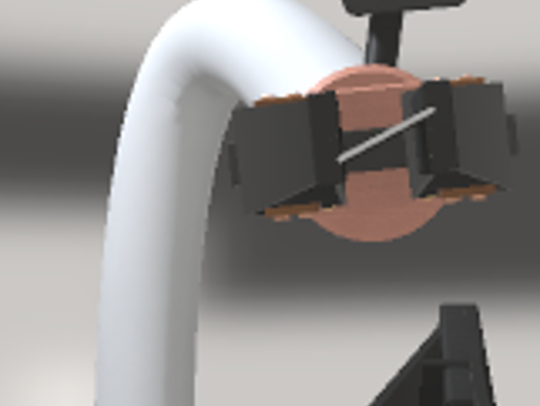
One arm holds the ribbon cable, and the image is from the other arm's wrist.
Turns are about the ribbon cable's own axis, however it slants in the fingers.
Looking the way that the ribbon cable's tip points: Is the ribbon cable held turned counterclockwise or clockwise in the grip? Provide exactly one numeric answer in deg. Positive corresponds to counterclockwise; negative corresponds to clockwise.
-22.3
